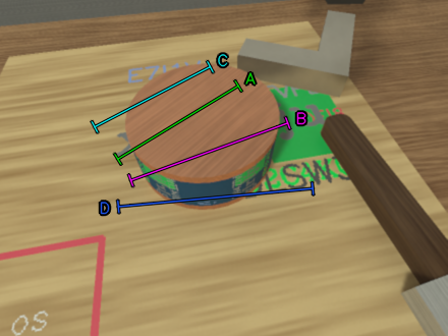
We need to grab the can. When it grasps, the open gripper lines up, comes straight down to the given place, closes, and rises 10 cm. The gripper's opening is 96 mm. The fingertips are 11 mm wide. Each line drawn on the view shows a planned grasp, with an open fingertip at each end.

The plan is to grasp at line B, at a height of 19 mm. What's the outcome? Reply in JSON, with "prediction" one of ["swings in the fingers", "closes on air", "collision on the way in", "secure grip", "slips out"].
{"prediction": "secure grip"}
